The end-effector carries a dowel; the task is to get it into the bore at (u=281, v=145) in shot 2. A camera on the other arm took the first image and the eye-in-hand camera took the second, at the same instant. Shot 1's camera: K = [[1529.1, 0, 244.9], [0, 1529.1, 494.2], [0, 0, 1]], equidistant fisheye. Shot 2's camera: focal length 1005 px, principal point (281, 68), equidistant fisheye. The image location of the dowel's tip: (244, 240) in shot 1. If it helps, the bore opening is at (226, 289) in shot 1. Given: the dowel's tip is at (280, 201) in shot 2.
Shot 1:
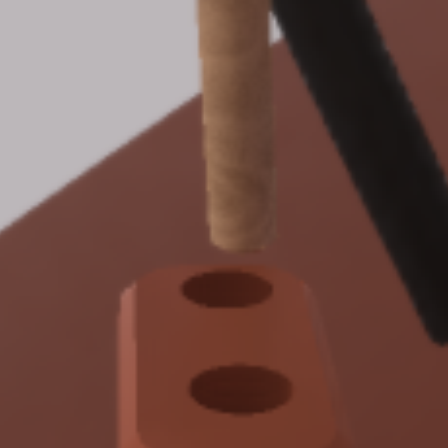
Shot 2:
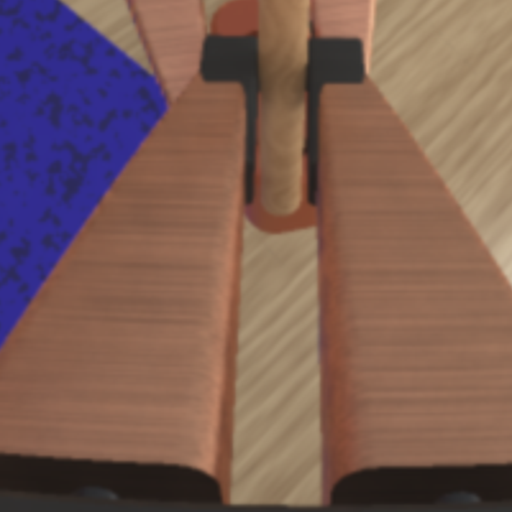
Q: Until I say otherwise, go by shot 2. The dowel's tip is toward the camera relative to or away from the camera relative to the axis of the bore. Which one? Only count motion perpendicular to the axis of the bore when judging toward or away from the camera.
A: Toward
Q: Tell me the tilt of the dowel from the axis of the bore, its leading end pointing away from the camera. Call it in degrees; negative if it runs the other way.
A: -9
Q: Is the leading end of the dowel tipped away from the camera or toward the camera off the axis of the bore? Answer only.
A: Toward
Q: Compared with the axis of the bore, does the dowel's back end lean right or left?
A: Right
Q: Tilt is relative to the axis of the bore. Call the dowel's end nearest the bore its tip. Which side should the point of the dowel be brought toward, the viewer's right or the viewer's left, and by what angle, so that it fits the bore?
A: The viewer's right, 2°
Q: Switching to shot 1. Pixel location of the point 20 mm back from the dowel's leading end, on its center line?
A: (237, 93)
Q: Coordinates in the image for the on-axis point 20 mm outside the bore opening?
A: (228, 122)
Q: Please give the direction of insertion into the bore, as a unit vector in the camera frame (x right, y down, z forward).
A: [-0.01, 0.85, 0.53]
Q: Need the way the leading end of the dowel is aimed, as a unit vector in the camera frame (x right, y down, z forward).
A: [0.04, 0.75, 0.66]
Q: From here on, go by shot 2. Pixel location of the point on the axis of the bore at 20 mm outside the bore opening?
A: (279, 103)
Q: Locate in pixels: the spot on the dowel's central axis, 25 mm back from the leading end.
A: (281, 133)
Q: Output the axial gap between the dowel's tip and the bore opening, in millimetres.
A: 0.7
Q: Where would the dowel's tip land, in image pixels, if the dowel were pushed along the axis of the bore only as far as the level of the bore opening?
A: (280, 202)
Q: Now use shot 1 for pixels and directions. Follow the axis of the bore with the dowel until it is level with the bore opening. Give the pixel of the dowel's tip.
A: (244, 245)
